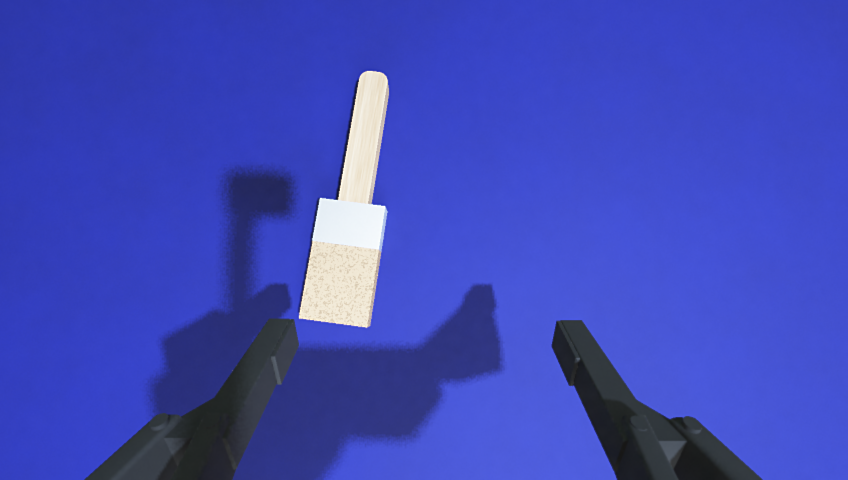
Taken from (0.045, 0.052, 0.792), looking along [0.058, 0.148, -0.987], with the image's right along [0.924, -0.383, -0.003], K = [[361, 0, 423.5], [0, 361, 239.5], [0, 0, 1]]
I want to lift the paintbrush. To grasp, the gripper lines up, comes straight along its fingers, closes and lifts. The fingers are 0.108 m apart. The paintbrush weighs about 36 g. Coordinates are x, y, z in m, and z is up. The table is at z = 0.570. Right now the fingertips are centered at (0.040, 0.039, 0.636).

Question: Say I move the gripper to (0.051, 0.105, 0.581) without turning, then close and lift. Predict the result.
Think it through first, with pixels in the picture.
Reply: Open fingertips: (311, 211) and (491, 212)
Their height above the table: 0.011 m
Way in: clear.
The fingers overlap it by 0.007 m from their tips.
Width at the pads: 0.039 m
Once gripped, the pads press on it about 5° from head-on.
Weight: about 36 g
Center of mass: (353, 211)
The pads can hold that.
Answer: It's held firmly, and lifts cleanly.
